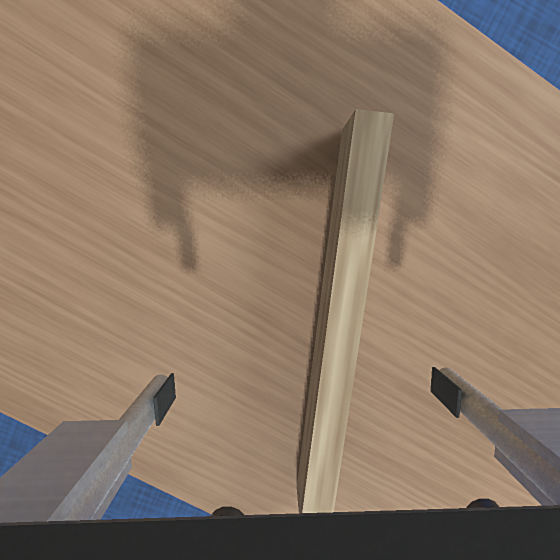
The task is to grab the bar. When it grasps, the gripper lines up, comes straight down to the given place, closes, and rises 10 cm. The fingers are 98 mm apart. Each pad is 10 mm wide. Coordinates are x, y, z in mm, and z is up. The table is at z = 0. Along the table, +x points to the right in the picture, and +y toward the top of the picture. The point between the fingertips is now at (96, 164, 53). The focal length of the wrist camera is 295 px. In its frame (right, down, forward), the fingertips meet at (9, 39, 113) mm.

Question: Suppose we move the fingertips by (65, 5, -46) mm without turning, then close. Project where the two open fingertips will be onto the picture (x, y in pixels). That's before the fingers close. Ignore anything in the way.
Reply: (325, 331) and (506, 327)

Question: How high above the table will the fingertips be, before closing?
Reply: 7 mm

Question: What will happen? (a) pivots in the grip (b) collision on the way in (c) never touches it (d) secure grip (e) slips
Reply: b

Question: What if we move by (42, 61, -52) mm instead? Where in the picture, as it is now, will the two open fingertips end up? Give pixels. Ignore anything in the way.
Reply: (283, 225) and (468, 222)

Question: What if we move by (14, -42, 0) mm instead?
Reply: (216, 482) and (456, 475)

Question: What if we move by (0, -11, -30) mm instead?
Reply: (197, 374) and (396, 370)

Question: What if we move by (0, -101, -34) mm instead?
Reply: (206, 524) and (383, 519)
